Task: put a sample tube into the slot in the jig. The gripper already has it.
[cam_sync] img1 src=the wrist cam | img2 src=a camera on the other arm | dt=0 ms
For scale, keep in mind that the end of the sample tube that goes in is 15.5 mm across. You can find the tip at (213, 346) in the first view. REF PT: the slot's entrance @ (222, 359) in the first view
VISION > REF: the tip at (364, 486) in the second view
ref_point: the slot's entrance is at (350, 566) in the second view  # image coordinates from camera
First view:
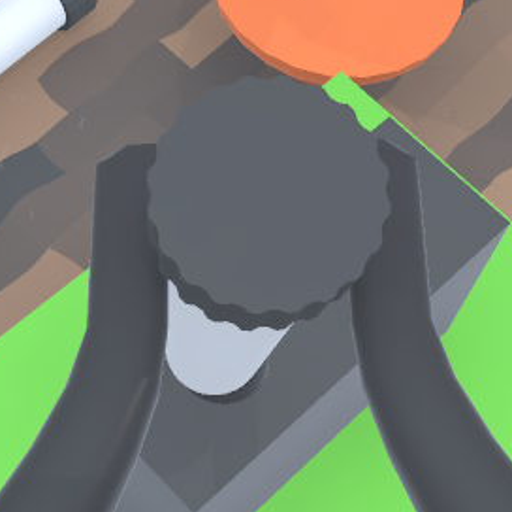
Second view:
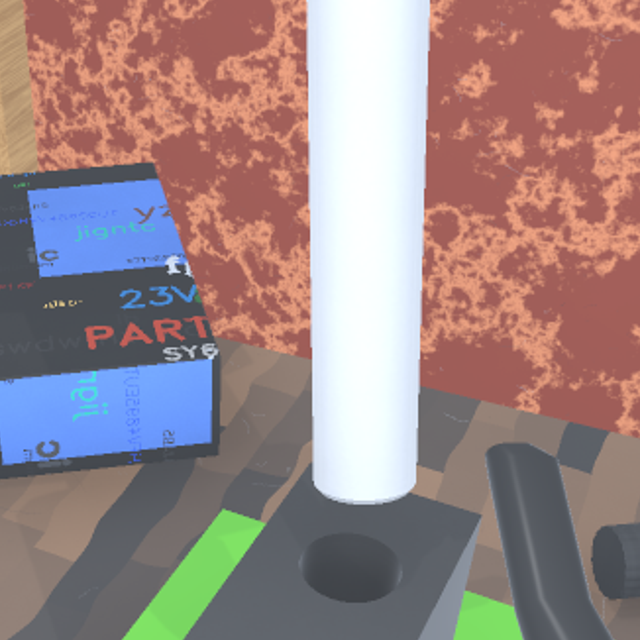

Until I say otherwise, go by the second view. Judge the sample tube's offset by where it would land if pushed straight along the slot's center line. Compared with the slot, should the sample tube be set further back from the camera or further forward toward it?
Further forward

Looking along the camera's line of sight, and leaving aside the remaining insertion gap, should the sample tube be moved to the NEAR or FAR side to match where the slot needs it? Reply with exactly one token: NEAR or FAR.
NEAR

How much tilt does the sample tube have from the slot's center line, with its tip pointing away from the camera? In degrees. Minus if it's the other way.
-16

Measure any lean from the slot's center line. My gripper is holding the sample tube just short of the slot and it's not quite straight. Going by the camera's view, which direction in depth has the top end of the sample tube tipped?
Away from the camera

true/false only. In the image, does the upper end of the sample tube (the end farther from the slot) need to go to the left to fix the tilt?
false
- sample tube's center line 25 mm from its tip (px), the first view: (221, 326)
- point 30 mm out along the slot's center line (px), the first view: (239, 280)
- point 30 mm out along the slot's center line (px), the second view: (370, 414)
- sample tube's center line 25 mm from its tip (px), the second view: (365, 327)
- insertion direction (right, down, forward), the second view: [0.03, 0.74, 0.68]
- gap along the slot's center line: 13.3 mm
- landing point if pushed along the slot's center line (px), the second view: (355, 549)
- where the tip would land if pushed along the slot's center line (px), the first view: (207, 378)
